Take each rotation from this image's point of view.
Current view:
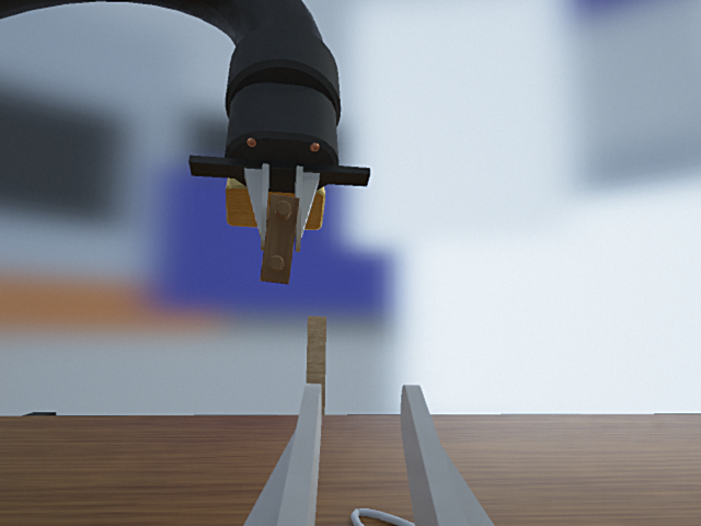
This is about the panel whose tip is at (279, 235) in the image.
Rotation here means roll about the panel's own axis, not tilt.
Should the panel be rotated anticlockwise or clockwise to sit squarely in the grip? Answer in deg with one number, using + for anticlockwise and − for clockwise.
5

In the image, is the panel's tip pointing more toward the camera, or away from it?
Toward
